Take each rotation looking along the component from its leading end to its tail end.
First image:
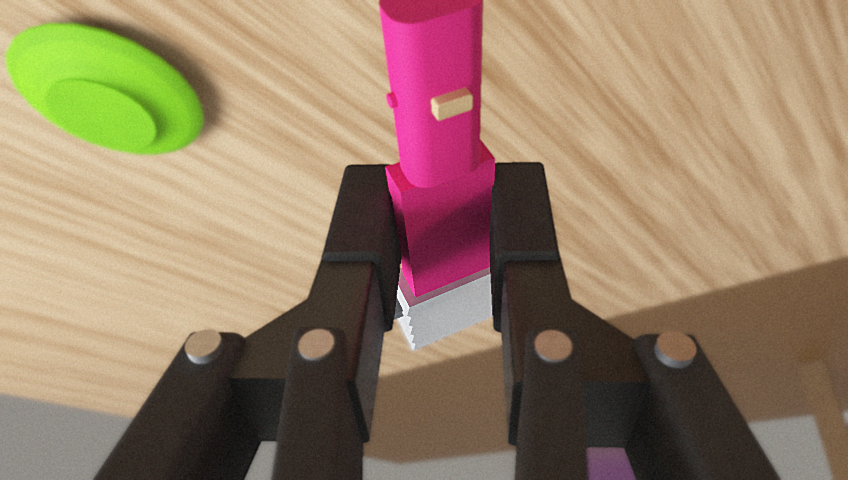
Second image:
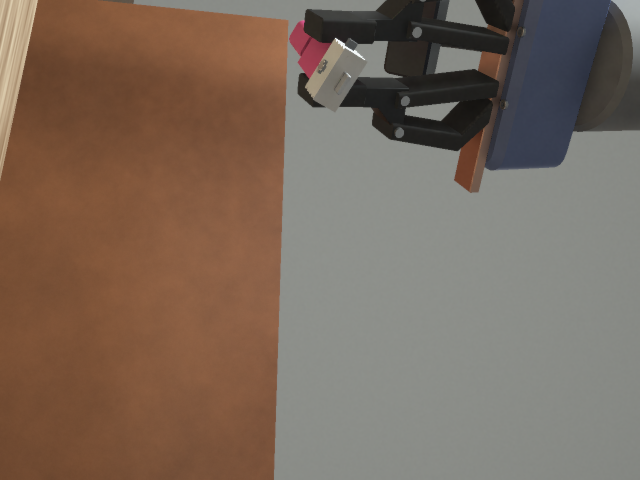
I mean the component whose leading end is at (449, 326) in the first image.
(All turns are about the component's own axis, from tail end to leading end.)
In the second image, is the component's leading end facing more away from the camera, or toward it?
Toward
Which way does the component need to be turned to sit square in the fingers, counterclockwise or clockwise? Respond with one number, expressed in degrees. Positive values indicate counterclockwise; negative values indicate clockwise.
26
